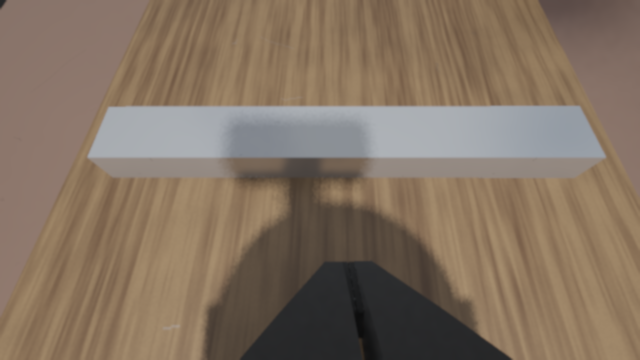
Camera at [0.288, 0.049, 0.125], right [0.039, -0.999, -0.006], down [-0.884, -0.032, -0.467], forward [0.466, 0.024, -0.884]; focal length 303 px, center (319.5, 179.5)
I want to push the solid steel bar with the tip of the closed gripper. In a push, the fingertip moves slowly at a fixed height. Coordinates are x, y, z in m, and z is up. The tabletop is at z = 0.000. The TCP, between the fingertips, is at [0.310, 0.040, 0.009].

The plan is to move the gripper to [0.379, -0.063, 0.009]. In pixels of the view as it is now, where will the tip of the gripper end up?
[565, 131]

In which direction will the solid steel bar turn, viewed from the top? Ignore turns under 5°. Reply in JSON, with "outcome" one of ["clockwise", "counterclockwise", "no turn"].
{"outcome": "counterclockwise"}

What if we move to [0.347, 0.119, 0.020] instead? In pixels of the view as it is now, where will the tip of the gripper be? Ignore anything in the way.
[152, 166]

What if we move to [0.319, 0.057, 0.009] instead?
[304, 247]
